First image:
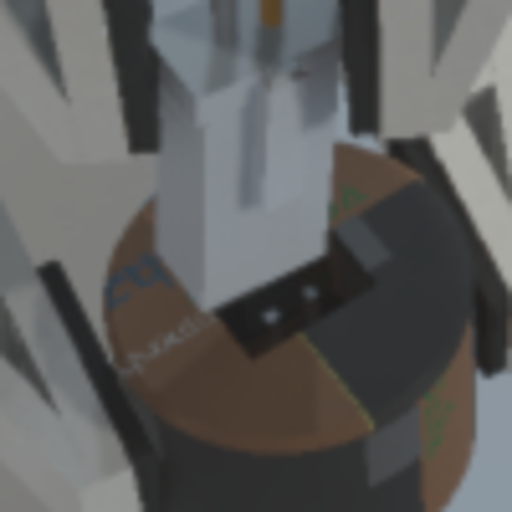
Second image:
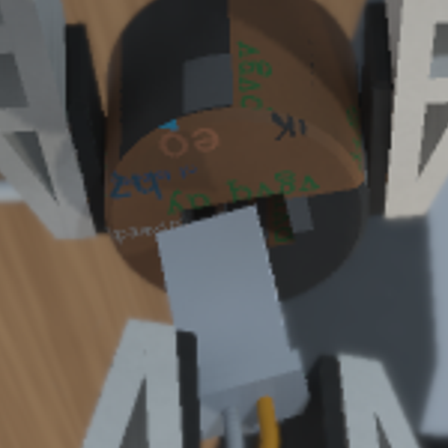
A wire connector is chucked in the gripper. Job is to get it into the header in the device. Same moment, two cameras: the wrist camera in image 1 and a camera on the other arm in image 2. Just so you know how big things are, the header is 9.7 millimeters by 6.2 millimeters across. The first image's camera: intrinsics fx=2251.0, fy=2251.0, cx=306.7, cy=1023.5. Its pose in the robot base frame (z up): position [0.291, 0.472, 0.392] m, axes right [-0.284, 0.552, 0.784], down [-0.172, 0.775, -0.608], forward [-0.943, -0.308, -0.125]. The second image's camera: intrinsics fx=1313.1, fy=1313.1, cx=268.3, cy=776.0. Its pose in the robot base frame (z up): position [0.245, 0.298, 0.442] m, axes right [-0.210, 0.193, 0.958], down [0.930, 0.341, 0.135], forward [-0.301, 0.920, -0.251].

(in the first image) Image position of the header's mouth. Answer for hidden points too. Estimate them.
(288, 290)

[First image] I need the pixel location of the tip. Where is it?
(240, 256)

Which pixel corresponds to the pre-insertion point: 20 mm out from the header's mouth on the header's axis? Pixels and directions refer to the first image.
(256, 65)

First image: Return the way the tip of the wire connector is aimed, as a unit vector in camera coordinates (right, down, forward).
[-0.05, 0.38, 0.93]

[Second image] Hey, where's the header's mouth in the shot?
(237, 226)

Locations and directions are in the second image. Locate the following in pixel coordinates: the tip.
(211, 238)

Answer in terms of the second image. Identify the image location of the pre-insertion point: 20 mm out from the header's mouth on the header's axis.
(243, 410)

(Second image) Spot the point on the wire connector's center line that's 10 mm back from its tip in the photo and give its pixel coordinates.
(230, 327)

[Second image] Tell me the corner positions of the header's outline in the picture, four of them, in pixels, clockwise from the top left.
(177, 210), (283, 192), (295, 242), (194, 259)

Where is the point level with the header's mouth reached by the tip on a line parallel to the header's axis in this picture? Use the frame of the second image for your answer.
(211, 214)

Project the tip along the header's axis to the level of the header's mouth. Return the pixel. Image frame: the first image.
(245, 284)

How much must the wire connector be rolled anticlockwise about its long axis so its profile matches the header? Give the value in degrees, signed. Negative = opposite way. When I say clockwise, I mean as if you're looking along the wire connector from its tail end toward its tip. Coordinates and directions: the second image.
0

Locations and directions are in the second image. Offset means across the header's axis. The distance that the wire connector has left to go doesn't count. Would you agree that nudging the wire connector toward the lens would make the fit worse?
Yes

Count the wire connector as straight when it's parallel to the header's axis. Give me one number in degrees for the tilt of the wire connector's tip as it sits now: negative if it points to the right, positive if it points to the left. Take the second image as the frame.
+9°

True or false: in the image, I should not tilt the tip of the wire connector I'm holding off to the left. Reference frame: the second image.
True
